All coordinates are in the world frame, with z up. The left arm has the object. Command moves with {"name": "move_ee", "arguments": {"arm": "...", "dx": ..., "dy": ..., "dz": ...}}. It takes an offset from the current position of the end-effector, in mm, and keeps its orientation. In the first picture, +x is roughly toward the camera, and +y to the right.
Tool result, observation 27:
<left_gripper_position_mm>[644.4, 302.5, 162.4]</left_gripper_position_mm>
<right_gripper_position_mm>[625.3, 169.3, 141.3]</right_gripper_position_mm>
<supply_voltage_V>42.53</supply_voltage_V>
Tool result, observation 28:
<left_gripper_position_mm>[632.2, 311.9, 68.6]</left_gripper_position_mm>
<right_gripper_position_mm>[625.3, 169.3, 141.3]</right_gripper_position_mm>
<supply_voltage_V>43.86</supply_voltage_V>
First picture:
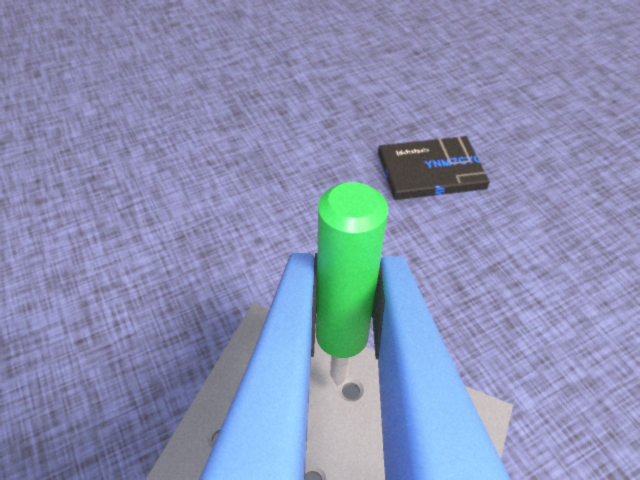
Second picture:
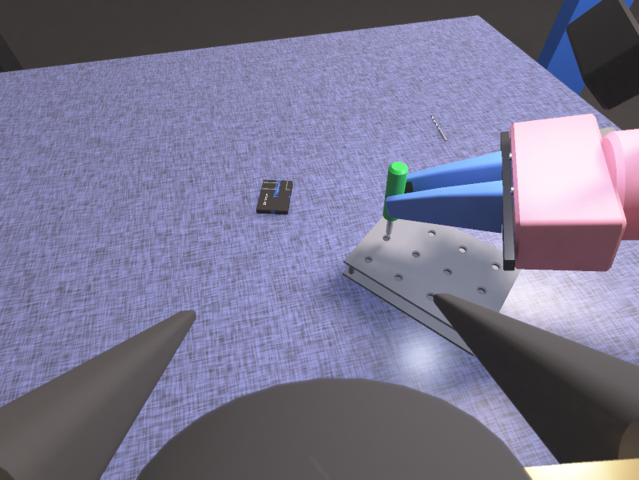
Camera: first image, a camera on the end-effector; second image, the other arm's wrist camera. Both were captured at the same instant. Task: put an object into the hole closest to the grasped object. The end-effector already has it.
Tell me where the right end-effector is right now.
[625.3, 169.3, 141.3]
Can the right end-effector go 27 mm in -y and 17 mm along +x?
{"name": "move_ee", "arguments": {"arm": "right", "dx": 17.0, "dy": -27.0, "dz": 0.0}}
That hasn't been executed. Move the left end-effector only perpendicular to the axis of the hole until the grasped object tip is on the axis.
{"name": "move_ee", "arguments": {"arm": "left", "dx": -1.9, "dy": 4.2, "dz": 0.0}}
